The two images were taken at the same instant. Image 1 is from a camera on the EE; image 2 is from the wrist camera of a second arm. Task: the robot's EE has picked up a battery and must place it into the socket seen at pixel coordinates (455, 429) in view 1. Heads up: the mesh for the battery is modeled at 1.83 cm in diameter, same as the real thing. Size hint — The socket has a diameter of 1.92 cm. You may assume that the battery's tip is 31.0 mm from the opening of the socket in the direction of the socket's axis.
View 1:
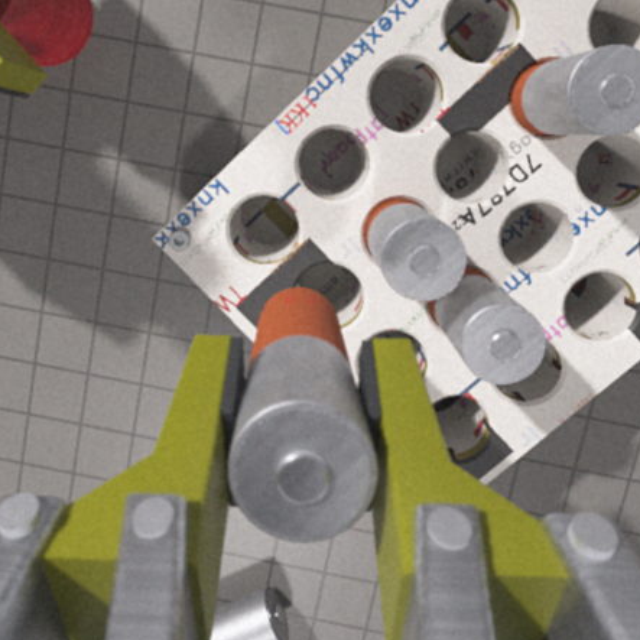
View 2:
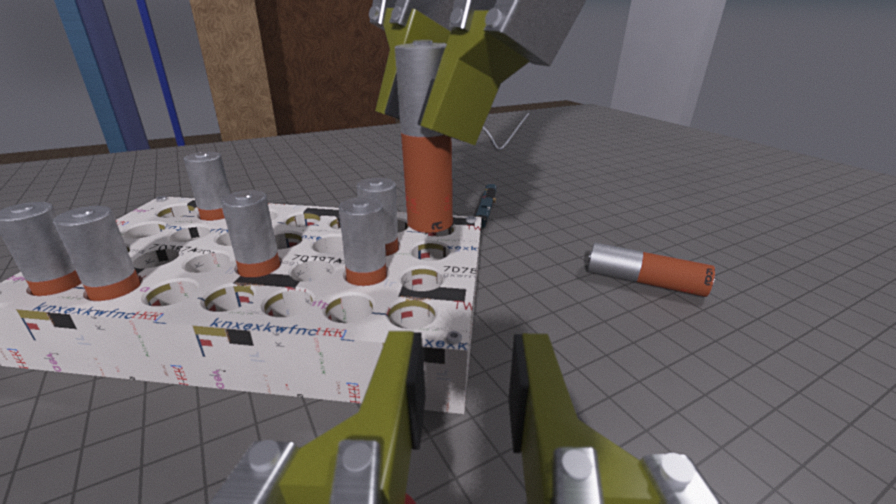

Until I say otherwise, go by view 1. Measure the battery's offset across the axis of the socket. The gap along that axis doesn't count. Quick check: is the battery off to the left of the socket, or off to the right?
It's off to the left.
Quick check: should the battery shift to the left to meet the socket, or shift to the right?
It should shift to the right.
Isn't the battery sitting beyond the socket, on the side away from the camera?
No
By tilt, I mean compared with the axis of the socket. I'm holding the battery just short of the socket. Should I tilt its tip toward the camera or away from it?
Toward the camera.
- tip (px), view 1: [298, 327]
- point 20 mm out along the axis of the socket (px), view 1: [475, 467]
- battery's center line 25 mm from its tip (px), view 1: [299, 364]
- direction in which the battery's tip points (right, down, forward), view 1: [0.03, -0.11, 0.99]
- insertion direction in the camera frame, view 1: [0.05, -0.14, 0.99]
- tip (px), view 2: [430, 223]
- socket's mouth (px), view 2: [436, 228]
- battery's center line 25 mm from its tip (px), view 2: [427, 163]
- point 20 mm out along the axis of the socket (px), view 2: [437, 194]
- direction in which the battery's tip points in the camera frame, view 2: [0.02, 0.87, 0.50]
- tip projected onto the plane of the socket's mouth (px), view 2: [430, 286]
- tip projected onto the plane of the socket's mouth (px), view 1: [299, 291]
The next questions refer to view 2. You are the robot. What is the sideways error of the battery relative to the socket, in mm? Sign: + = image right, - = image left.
-3 mm
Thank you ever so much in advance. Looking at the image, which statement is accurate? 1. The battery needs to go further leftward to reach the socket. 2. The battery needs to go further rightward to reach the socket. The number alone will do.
2
